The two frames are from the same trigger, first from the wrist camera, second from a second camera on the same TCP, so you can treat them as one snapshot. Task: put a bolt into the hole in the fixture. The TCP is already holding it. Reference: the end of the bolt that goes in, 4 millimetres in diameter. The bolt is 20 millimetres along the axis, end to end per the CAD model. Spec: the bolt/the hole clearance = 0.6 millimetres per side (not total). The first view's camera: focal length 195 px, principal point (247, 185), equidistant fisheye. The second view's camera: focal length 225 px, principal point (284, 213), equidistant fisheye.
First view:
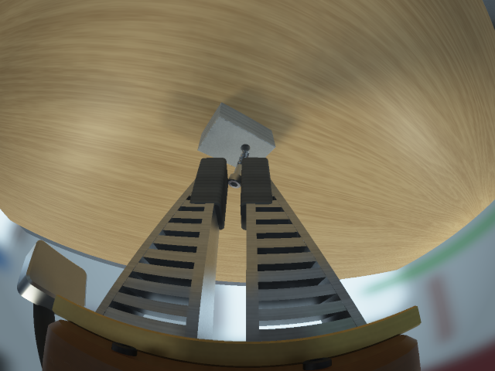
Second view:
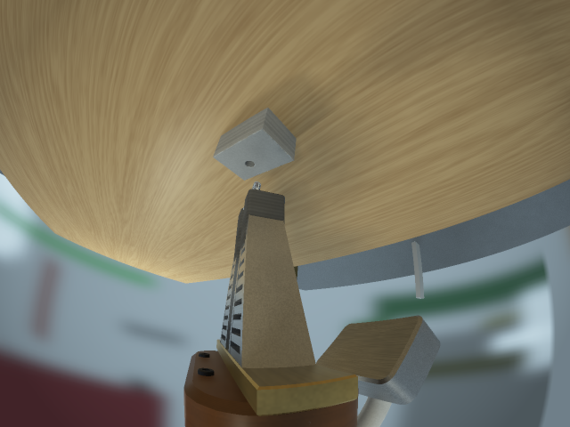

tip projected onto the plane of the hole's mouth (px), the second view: (260, 167)
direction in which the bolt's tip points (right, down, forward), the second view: [0.09, -0.70, 0.71]
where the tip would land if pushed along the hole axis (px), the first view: (244, 139)
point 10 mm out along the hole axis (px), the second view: (246, 179)
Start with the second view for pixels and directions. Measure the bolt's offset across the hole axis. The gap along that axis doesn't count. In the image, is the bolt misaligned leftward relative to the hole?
No
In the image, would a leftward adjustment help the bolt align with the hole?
Yes
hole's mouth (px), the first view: (245, 148)
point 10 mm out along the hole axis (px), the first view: (246, 160)
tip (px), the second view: (257, 184)
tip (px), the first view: (245, 152)
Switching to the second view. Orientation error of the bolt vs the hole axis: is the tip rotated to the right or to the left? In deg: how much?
Hard to tell from this view: somewhere between 3.0 degrees left and 29.0 degrees right. A closer look or another angle would help.
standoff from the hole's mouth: 11.6 mm
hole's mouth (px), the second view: (249, 164)
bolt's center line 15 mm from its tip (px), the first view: (236, 176)
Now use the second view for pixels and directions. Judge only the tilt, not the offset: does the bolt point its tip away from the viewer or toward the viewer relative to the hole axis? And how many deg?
Unclear from this view: probably between 8.0 degrees away and 40.0 degrees away. I'd look again from closer, or from another side.
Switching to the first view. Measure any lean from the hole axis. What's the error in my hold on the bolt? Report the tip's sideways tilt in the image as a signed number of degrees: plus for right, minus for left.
16.6°
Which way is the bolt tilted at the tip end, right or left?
Right
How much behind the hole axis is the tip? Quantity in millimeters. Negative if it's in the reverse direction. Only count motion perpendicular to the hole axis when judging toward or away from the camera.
-6.1
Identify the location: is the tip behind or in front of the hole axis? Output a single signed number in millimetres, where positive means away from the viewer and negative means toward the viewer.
-6.1
